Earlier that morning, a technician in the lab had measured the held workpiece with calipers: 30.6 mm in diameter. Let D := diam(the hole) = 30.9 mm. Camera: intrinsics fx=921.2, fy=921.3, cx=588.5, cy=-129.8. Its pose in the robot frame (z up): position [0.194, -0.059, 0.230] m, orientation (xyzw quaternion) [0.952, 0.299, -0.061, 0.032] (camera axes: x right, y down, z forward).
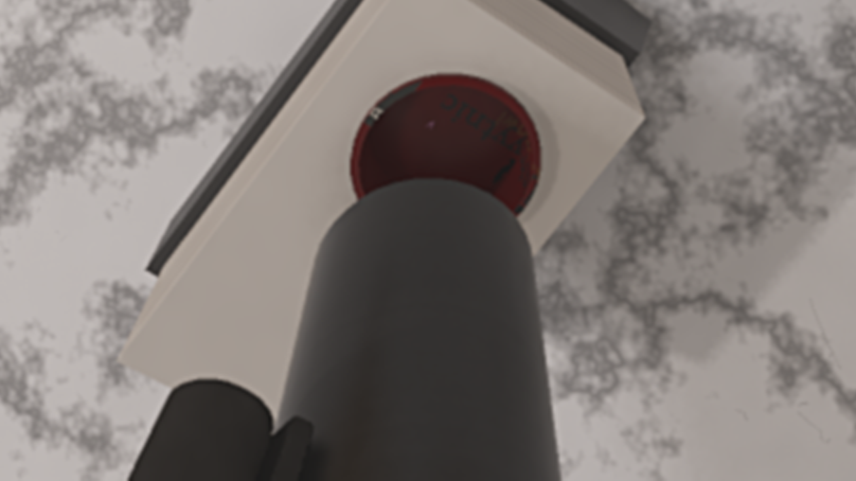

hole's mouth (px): [447, 165]
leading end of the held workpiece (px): [424, 277]
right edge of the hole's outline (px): [533, 166]
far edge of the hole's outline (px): [442, 241]
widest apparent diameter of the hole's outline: 175 px
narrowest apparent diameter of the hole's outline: 155 px
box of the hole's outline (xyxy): [358, 85, 533, 241]
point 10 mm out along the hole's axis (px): [445, 196]
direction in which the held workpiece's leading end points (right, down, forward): [-0.14, -0.22, 0.97]
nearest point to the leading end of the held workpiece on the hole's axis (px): [441, 300]
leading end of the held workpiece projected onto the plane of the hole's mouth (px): [434, 146]
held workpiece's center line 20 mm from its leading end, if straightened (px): [416, 387]

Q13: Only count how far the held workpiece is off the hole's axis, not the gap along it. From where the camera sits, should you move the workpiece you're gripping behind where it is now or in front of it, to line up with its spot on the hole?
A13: Behind

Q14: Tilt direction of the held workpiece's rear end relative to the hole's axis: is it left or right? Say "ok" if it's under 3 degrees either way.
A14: ok

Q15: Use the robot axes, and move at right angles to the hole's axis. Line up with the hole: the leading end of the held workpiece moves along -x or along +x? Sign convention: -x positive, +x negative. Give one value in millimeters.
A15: -4

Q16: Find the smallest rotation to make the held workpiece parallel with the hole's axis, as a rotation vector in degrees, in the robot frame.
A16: [0, -1, 0]

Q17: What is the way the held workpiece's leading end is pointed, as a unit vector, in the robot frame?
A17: [-0.33, 0.01, -0.94]

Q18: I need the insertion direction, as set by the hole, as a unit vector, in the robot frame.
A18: [-0.32, 0.02, -0.95]
